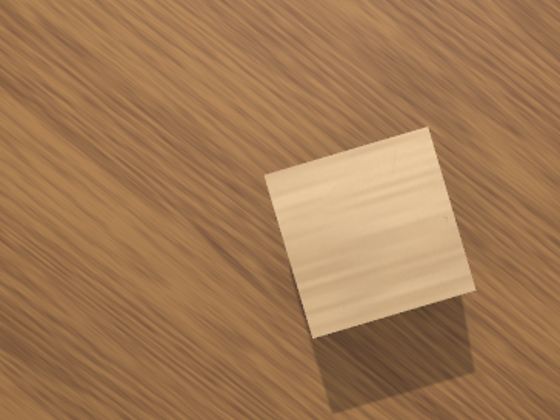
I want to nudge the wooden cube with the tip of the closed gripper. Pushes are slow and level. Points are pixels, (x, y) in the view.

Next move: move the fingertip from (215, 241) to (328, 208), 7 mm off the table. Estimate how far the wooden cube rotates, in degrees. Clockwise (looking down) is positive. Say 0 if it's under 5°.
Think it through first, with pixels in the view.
In the view, it goes mostly right.
The center of mass is at (371, 229).
The push's line passes above the center of mass.
Pushing right, above the center of mass, turns it clockwise.
Answer: 19
